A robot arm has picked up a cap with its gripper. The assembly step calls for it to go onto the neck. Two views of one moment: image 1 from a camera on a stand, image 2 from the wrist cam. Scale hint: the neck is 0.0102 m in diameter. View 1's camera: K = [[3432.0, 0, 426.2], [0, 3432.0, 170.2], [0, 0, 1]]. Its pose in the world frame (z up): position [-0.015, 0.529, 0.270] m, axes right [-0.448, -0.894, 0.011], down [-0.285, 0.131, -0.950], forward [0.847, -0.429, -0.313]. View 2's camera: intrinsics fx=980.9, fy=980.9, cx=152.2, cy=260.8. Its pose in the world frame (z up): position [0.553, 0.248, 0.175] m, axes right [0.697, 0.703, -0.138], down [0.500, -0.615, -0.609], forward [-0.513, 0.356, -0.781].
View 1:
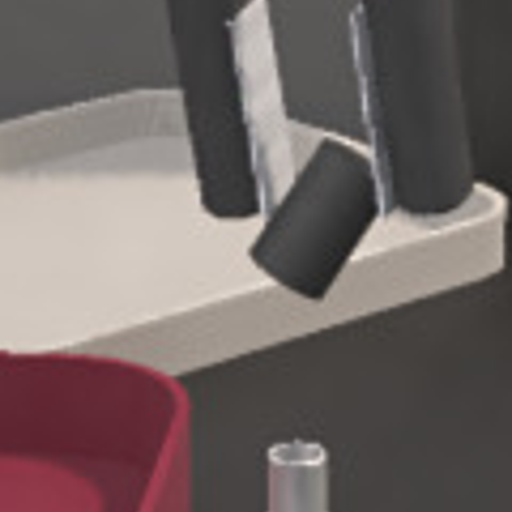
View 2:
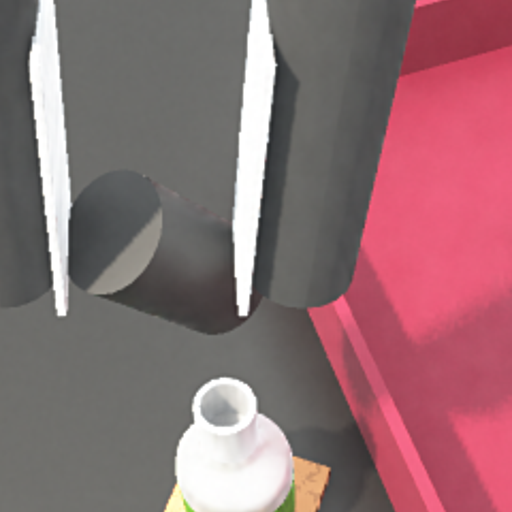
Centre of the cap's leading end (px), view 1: [284, 276]
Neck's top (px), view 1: [297, 453]
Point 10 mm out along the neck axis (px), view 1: [297, 400]
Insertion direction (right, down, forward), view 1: [-0.01, 0.95, 0.31]
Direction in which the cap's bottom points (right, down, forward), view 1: [-0.55, 0.82, 0.16]
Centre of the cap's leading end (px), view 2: [219, 280]
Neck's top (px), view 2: [224, 405]
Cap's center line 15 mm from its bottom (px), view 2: [154, 251]
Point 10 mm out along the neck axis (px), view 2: [219, 373]
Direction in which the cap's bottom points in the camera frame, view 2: [0.59, 0.25, 0.76]
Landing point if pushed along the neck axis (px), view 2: [237, 400]
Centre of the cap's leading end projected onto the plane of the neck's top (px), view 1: [284, 453]

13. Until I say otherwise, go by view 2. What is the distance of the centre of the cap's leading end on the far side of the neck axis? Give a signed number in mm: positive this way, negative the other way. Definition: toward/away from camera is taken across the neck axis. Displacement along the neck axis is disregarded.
0.5

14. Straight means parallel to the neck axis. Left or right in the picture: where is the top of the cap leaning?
Left

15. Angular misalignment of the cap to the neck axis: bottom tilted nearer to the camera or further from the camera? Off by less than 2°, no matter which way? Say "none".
Further
